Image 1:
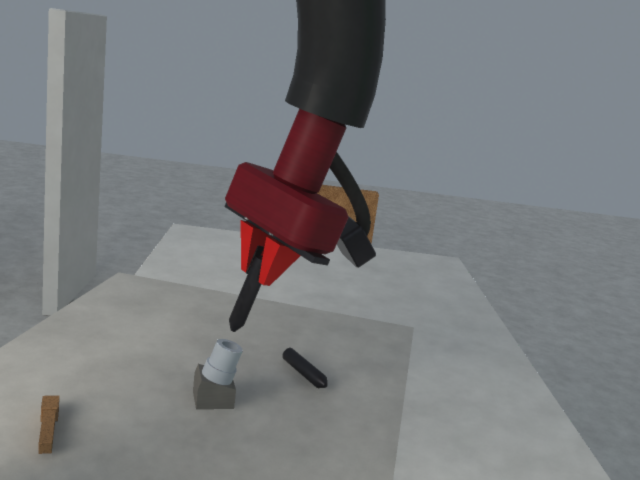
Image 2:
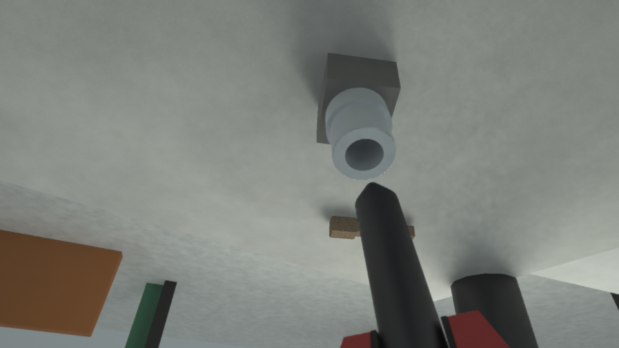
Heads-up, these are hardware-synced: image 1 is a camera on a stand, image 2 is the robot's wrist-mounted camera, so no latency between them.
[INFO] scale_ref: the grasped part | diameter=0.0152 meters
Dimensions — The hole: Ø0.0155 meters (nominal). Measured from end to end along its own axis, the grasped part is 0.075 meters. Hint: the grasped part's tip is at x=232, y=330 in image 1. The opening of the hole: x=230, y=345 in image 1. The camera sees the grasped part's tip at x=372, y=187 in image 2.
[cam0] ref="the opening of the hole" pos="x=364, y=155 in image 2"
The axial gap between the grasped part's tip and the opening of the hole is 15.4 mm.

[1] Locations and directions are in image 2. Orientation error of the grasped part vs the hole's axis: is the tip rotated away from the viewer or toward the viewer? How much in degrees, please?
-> Toward, 1.6°
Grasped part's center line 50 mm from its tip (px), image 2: x=404, y=312
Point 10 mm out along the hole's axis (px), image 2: x=367, y=169
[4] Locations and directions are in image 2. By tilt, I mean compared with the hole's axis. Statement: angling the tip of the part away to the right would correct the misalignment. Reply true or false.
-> true
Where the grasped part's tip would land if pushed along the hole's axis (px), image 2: x=367, y=163
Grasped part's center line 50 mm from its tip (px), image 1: x=253, y=282
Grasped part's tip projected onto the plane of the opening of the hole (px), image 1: x=226, y=345
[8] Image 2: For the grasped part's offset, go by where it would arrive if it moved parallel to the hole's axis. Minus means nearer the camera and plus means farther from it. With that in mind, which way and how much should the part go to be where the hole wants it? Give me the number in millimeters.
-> -4.2 mm
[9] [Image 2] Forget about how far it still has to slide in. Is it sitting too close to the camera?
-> No
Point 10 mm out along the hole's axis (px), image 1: x=234, y=336
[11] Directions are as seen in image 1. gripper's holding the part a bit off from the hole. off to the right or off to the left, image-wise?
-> to the left
